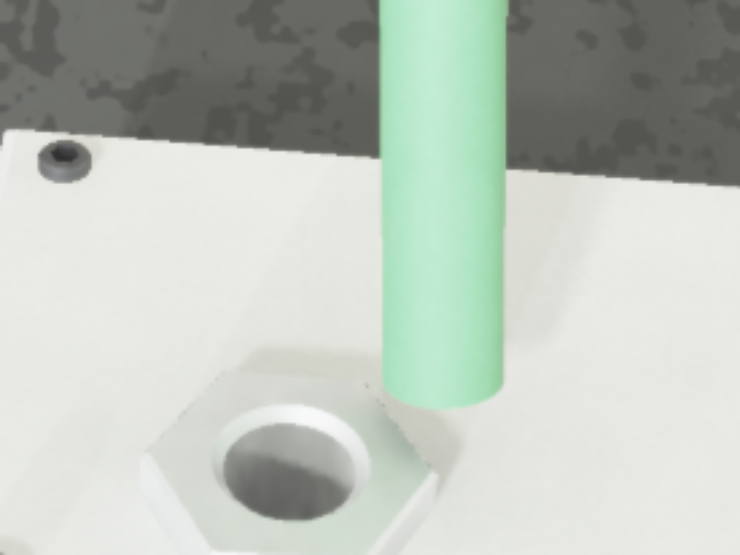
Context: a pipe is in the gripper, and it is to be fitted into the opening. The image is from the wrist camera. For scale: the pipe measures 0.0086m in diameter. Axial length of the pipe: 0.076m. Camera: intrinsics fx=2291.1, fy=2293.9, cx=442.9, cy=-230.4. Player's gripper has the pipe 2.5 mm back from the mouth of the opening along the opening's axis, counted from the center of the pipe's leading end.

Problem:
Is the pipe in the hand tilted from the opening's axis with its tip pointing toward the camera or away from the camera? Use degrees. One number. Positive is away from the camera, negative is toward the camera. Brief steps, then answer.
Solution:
Tip at x=443, y=379
20 mm back along its center line: x=443, y=111
If it were straight, that would be at x=480, y=150
The difference has a component of 43.1 px away from the camera
At about 8.81 px/mm, that's 43.1 / 8.81 = 4.9 mm
Its rear end leans asin(4.9 / 20) = 14° that way, so its tip points toward the camera
=> -14

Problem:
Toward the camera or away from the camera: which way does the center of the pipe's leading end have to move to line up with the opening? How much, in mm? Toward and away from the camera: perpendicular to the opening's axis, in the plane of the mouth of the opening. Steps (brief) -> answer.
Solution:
Tip at x=443, y=379, opening at x=290, y=461
Gap along the axis ≈ 2.5 mm
Pushed straight in, it lands at x=438, y=406
Its miss has a component of 75.7 px away from the camera
Scale that way ≈ 10.3 px/mm
Offset = 75.7 / 10.3 = 7.3 mm
=> Toward, 7.3 mm

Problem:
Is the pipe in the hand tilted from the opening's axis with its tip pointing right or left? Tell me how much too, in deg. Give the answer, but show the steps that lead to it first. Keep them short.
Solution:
Tip at x=443, y=379
20 mm back along its center line: x=443, y=111
If it were straight, that would be at x=480, y=150
The difference has a component of 40.2 px left
At about 14.81 px/mm, that's 40.2 / 14.81 = 2.7 mm
Its rear end leans asin(2.7 / 20) = 8° that way, so its tip points right
=> Right, 8 degrees

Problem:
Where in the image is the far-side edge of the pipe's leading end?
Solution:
x=447, y=350

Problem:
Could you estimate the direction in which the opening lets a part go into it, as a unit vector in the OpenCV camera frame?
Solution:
[-0.12, 0.88, 0.46]

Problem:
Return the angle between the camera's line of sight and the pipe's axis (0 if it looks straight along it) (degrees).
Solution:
62 degrees

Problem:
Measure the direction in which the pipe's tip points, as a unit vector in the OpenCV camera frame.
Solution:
[0.00, 0.98, 0.22]
